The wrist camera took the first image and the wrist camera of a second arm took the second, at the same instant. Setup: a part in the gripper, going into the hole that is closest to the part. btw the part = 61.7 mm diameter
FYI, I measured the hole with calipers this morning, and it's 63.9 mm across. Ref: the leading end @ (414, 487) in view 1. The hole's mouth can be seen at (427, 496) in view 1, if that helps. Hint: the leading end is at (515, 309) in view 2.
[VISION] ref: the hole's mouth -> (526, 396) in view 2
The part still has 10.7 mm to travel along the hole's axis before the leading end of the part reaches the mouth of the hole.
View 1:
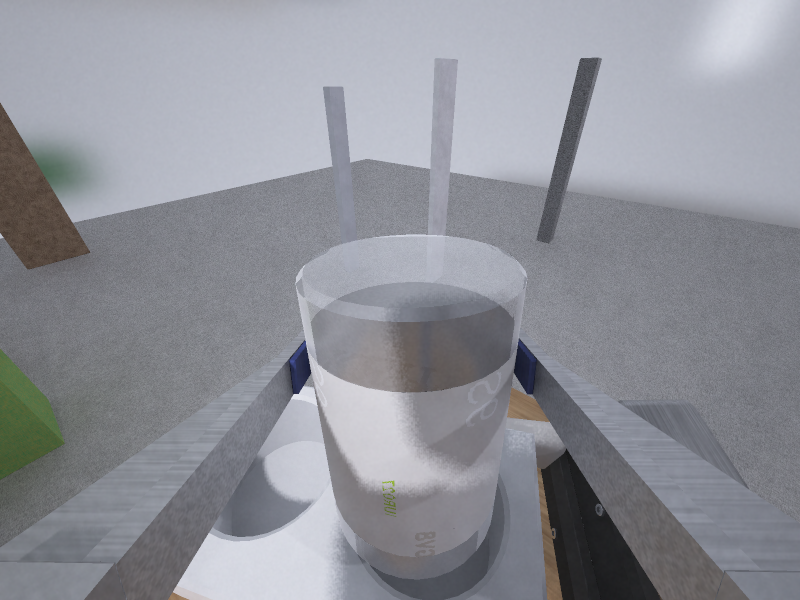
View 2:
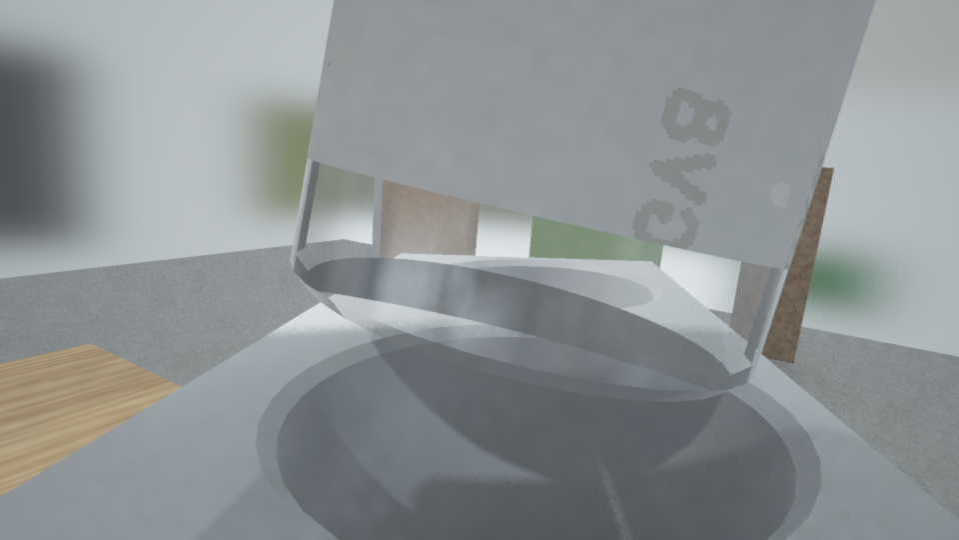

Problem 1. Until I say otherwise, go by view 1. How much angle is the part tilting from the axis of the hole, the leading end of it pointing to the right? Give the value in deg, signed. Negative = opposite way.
1
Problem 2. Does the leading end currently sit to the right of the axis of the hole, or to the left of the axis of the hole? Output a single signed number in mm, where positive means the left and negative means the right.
6
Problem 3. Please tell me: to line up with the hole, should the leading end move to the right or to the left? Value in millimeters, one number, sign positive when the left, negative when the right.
-6
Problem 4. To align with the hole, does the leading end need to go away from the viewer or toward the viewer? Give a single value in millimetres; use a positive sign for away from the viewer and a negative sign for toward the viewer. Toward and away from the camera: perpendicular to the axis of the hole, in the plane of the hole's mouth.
1
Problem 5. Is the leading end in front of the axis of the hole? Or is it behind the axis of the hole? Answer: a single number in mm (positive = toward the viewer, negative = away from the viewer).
1
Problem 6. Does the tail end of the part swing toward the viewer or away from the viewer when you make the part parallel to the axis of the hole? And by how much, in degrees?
12 deg toward
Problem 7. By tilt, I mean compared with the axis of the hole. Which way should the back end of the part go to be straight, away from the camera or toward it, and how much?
Toward the camera, 12 degrees.
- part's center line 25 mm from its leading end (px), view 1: (413, 443)
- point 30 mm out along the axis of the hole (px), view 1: (429, 463)
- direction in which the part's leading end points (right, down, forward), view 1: [0.02, 0.91, 0.42]
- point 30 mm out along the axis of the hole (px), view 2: (533, 171)
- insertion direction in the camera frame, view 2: [-0.01, 0.98, 0.19]
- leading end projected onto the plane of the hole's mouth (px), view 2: (513, 380)
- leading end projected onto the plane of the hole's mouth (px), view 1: (414, 498)
